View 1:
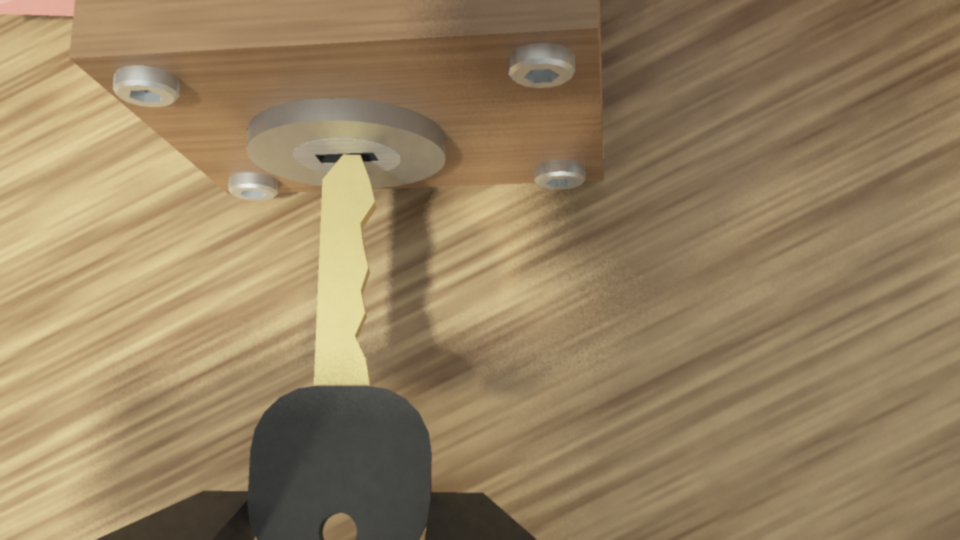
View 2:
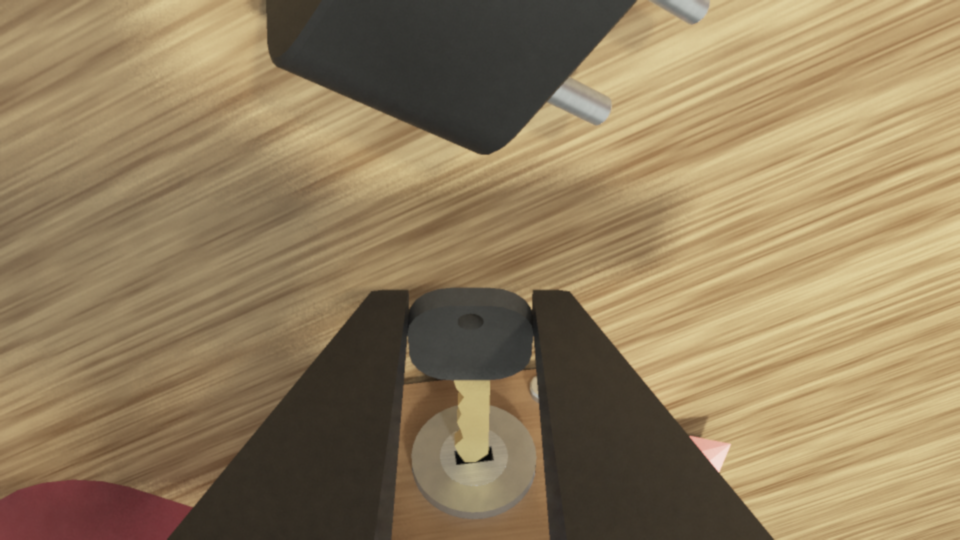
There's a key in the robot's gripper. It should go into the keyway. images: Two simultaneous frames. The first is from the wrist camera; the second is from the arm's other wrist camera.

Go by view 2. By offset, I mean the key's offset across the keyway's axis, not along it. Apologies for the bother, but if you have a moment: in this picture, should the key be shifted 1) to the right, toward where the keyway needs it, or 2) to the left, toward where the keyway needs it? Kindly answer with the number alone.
1
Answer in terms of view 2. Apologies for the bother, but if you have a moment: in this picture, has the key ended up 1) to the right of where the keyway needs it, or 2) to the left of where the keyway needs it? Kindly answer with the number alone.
2
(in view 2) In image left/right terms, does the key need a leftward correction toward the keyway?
No
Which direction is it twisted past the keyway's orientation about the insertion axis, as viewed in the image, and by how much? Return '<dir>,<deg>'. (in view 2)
clockwise,8
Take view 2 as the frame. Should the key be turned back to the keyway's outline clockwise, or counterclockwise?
counterclockwise
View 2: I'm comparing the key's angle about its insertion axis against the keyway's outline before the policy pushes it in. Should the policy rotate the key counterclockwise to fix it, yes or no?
Yes.
